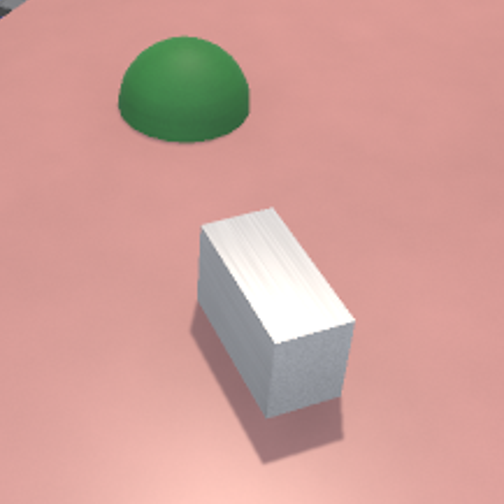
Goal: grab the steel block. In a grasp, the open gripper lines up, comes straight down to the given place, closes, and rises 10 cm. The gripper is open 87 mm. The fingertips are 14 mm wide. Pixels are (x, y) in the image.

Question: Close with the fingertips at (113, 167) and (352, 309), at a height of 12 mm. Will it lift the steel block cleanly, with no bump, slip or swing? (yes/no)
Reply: no
